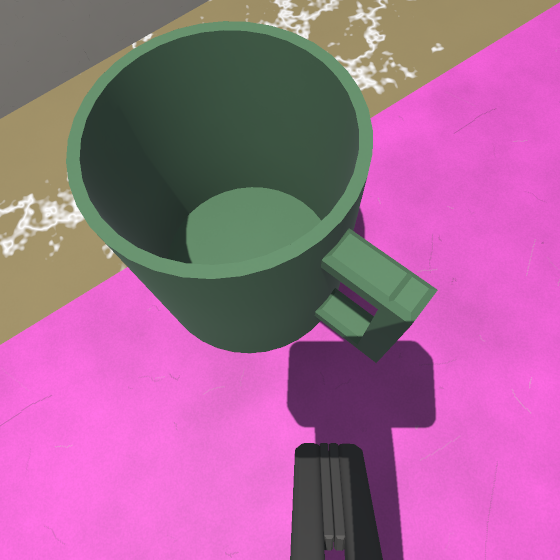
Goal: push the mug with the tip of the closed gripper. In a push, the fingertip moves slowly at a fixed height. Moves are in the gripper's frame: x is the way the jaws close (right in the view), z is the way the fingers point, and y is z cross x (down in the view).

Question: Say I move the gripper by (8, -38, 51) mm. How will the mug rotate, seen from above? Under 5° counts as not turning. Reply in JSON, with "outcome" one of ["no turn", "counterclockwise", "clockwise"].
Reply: {"outcome": "counterclockwise"}
